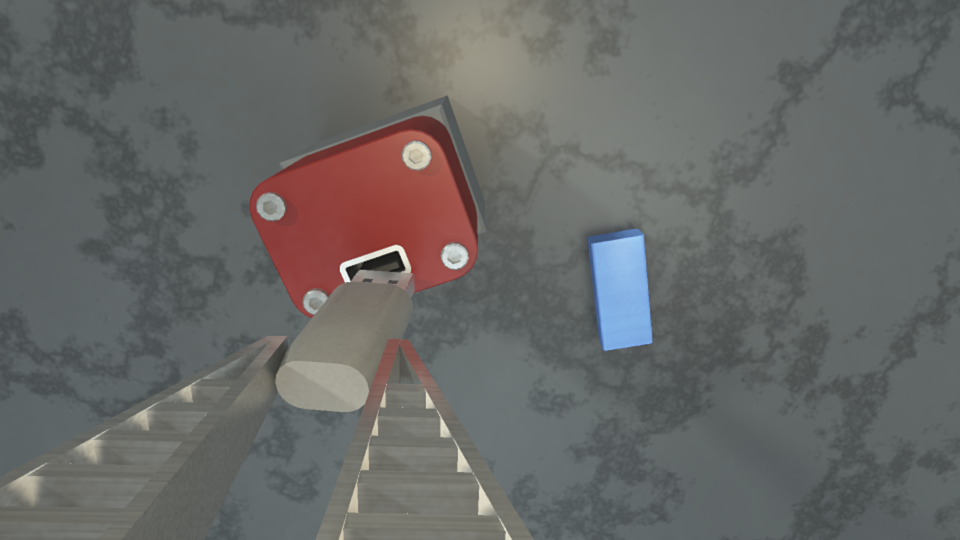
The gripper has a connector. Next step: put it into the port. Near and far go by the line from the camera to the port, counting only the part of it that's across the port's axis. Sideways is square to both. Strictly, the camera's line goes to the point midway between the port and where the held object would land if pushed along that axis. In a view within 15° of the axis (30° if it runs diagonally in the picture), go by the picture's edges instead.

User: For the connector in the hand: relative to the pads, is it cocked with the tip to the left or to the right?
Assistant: Right

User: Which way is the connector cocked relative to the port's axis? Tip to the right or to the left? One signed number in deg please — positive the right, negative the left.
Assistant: 4.5

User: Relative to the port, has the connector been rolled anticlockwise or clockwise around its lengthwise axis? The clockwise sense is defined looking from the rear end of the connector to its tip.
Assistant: Clockwise

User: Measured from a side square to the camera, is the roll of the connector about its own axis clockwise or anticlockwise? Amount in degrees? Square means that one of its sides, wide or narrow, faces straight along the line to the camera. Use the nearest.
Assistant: Anticlockwise, 29.9 deg

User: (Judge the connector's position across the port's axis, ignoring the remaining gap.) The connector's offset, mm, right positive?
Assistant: 3 mm

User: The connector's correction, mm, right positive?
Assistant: -3 mm

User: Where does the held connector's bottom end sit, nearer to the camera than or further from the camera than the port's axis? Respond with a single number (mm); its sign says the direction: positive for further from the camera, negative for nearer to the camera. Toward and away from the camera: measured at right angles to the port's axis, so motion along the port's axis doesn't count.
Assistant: 1

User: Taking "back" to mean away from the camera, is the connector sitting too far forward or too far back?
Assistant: too far back

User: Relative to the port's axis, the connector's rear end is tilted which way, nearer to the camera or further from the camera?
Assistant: Further

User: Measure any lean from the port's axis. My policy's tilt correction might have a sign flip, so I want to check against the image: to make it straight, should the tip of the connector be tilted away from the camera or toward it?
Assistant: The tip should be tilted away from the camera.

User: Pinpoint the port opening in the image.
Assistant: [375, 269]

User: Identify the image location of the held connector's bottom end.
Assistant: [386, 280]

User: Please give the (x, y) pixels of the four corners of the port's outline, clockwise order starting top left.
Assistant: [344, 267], [398, 249], [406, 270], [353, 288]

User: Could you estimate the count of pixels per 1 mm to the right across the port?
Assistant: 4.7

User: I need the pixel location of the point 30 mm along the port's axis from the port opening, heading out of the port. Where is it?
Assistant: [348, 327]

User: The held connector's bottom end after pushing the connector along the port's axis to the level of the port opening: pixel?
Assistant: [388, 277]

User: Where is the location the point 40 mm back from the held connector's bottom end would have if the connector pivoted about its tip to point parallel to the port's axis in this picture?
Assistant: [351, 373]
